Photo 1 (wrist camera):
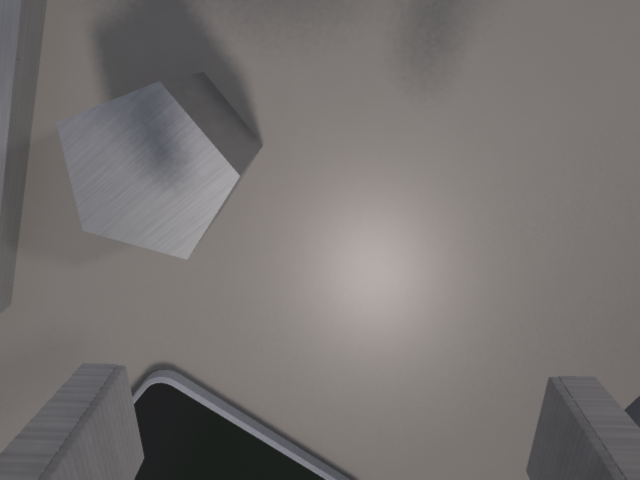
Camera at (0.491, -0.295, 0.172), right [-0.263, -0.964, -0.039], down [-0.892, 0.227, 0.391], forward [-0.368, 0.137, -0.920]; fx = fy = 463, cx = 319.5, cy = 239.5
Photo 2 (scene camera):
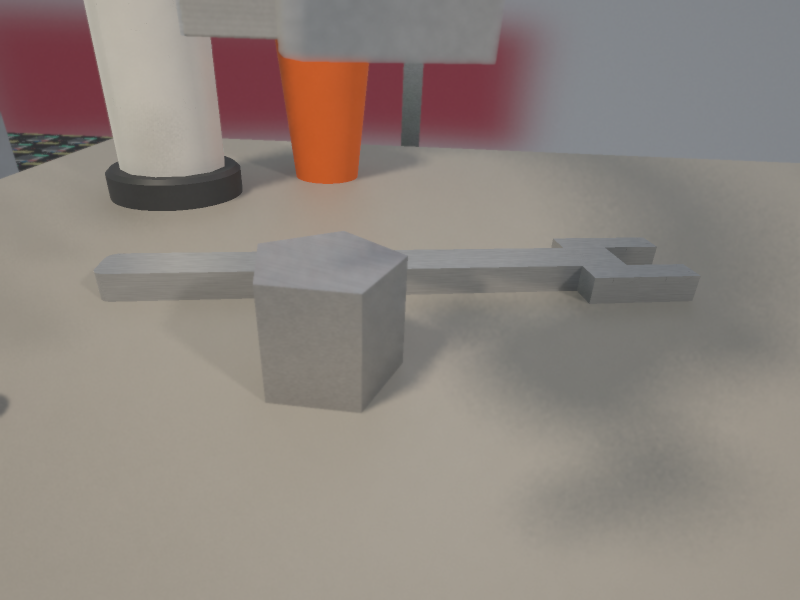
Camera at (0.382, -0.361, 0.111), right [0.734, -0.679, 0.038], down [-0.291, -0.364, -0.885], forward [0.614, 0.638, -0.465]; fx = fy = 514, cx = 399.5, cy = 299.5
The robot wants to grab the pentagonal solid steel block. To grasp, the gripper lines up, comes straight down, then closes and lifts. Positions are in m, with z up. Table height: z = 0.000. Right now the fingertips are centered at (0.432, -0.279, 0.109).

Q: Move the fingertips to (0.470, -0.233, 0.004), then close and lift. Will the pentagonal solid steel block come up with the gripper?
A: Yes.
